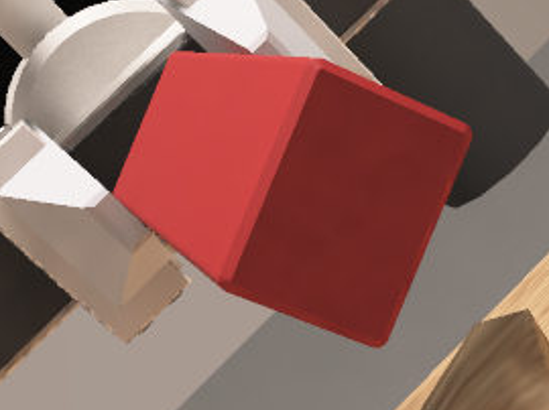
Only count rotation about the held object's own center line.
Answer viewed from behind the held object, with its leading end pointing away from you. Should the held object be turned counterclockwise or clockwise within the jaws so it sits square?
Counterclockwise
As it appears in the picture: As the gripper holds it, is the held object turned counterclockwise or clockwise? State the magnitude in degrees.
22.6° counterclockwise
